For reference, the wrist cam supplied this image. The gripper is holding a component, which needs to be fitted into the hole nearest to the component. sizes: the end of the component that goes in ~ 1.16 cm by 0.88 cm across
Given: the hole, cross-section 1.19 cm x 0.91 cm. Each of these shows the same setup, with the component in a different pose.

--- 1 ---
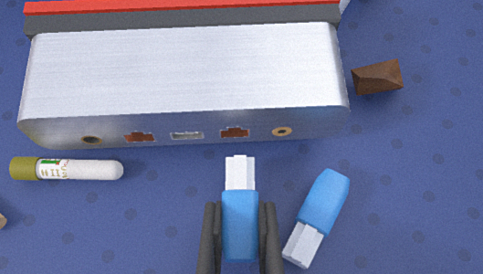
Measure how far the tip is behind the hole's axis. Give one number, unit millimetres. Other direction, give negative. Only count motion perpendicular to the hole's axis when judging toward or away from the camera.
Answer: 1.7
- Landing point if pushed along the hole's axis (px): (238, 135)
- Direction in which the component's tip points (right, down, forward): [0.00, -0.93, 0.37]
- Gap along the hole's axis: 11.7 mm

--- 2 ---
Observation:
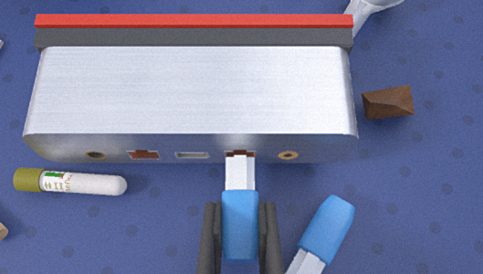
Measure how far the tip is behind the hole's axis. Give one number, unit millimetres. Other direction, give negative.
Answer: 0.0
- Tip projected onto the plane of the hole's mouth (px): (240, 155)
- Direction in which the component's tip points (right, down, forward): [0.00, -0.93, 0.37]
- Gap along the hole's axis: 2.2 mm

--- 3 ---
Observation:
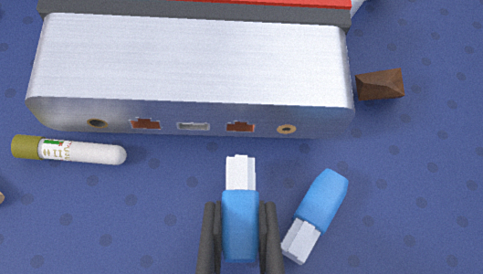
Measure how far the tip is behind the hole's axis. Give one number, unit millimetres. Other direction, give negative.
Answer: 0.0
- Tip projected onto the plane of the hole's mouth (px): (240, 127)
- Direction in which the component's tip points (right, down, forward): [0.00, -0.93, 0.37]
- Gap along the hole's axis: 15.2 mm

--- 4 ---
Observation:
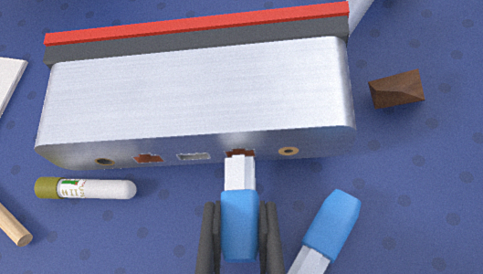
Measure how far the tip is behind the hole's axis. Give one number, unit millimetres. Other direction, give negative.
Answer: 0.0
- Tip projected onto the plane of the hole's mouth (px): (240, 153)
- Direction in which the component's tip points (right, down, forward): [0.00, -0.93, 0.37]
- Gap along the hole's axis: 2.8 mm

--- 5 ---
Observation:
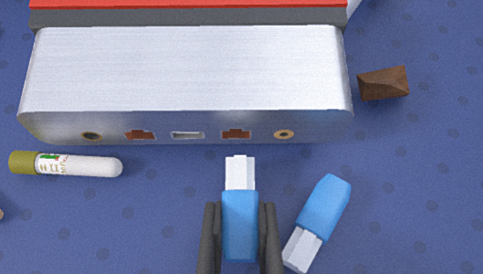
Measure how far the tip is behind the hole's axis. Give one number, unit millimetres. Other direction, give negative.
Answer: 3.4
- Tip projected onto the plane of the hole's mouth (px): (239, 138)
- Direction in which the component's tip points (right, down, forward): [0.00, -0.93, 0.37]
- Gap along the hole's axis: 10.2 mm

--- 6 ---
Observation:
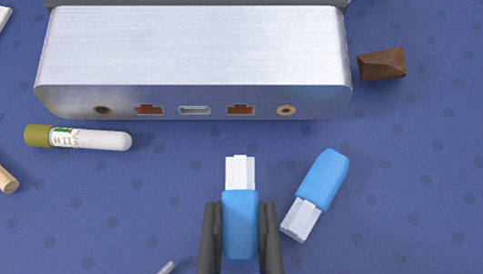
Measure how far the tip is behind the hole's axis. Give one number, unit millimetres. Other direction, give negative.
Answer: 0.0
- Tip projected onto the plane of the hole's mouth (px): (240, 110)
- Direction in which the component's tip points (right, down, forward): [0.00, -0.93, 0.37]
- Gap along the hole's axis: 23.9 mm

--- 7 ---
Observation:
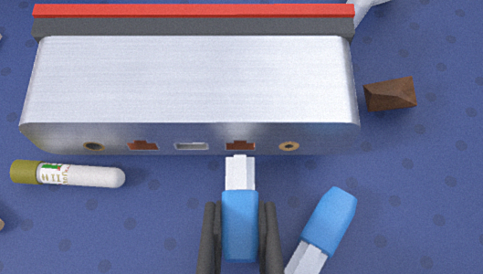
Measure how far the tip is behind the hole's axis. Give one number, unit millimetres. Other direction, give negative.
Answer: 3.6
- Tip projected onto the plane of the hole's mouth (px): (240, 149)
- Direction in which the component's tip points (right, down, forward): [0.00, -0.93, 0.36]
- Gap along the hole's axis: 4.6 mm
